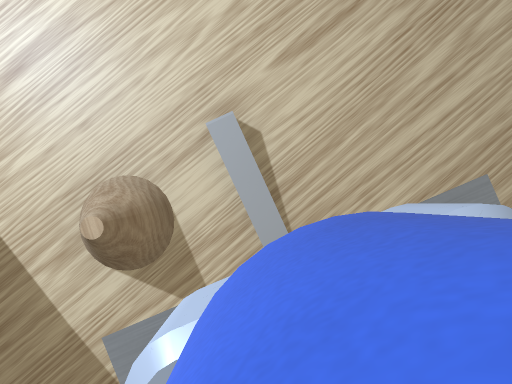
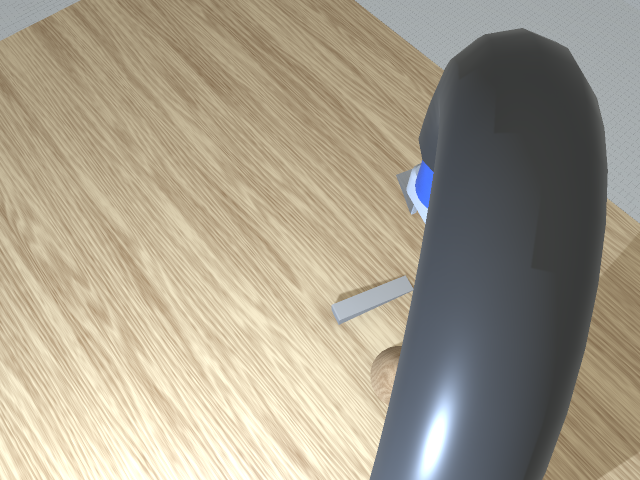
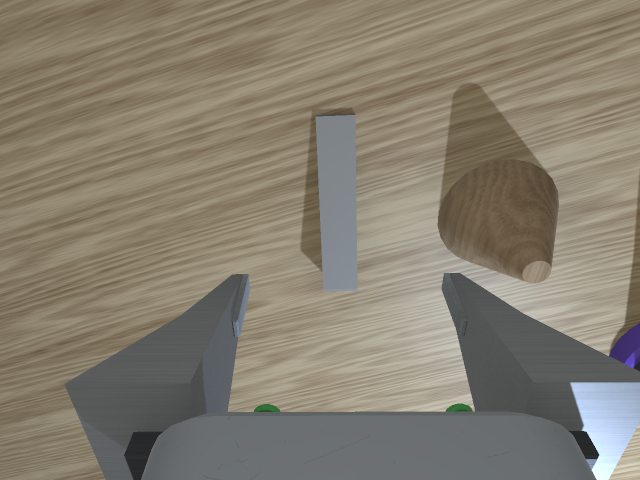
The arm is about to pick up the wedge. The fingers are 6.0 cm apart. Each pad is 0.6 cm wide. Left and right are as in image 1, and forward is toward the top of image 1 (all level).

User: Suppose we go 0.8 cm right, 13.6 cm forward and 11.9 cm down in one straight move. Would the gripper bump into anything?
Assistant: No
